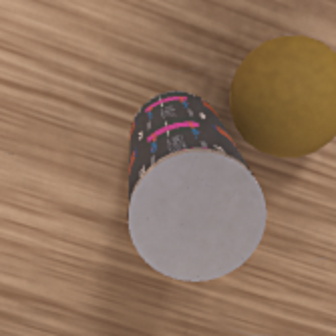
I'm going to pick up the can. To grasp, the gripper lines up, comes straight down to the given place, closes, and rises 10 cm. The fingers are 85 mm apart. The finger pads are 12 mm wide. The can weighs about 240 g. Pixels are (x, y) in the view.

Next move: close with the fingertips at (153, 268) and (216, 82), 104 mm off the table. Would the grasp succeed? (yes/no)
yes
